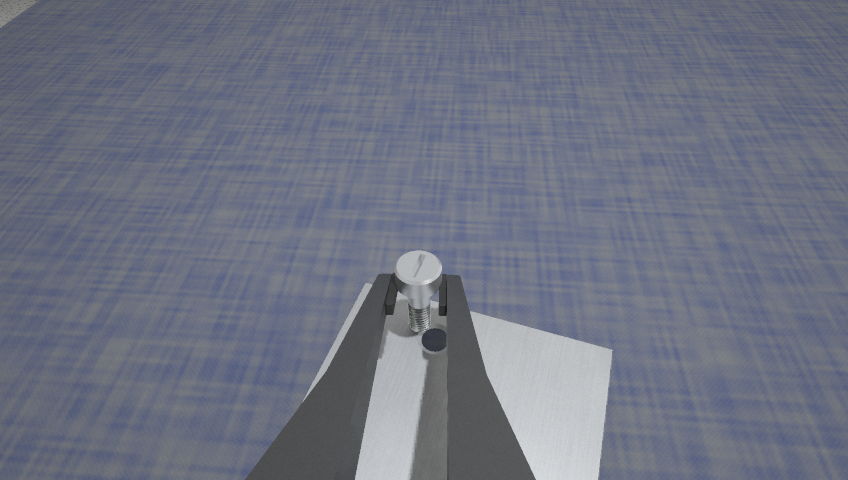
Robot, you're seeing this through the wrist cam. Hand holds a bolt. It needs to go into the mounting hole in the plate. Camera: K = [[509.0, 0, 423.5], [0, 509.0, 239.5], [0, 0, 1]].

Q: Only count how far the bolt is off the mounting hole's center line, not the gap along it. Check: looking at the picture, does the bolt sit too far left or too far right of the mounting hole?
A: Too far left

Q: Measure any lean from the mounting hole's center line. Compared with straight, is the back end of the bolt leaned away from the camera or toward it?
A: Away from the camera

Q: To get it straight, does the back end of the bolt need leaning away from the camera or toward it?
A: Toward the camera

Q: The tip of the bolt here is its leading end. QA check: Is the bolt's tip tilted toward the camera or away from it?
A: The tip is tilted 4° toward the camera.

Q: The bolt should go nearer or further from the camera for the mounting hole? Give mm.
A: Nearer, 5.2 mm.

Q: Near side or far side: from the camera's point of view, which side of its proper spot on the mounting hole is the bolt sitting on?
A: Far side

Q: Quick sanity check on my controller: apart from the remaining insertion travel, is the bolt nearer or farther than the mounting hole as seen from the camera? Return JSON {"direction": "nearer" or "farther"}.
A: {"direction": "farther"}
